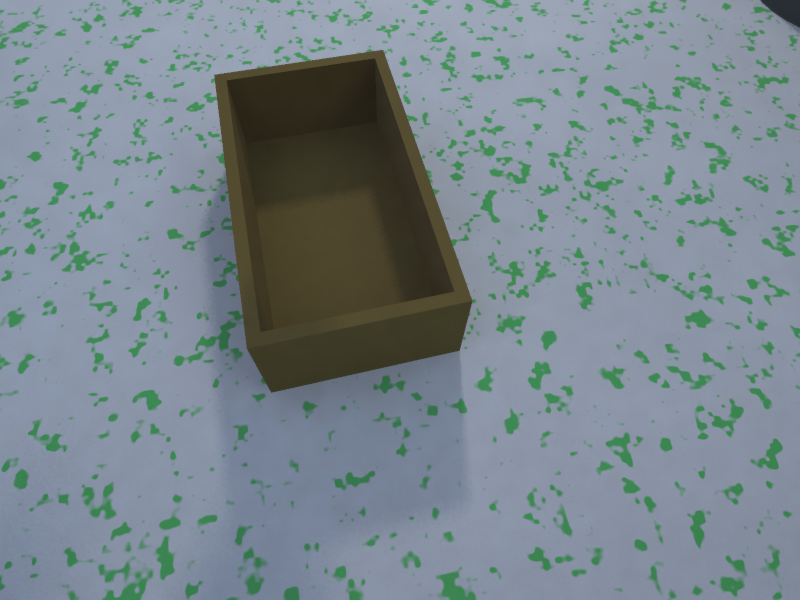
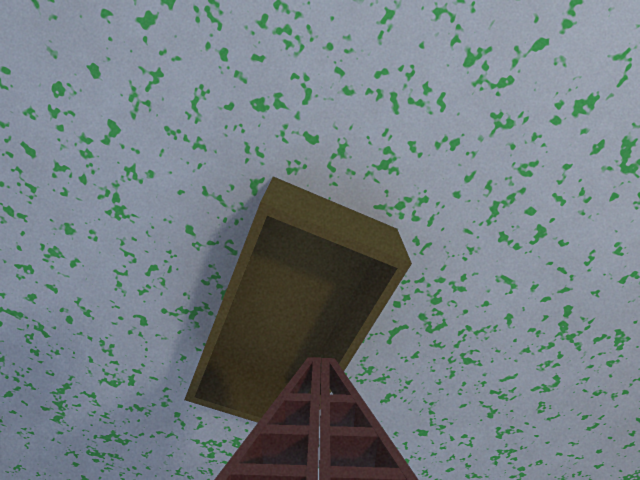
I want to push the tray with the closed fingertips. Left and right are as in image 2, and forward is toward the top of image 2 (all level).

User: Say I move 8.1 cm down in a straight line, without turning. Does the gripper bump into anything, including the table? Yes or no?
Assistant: Yes
